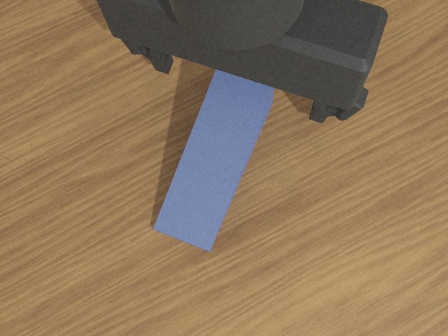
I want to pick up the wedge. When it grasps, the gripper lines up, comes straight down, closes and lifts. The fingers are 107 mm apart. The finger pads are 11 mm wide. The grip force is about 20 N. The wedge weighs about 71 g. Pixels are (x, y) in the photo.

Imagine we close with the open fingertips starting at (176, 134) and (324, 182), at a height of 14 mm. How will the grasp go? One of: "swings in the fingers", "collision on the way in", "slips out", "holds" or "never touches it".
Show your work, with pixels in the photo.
Way in: clear.
The fingers overlap it by 5 mm from their tips.
Width at the pads: 42 mm
Once gripped, the pads press on it about 5° from head-on.
Weight: about 71 g
Center of mass: (223, 140), 8 mm horizontally from the middle of where it's gripped
The pads can hold that.
Answer: holds
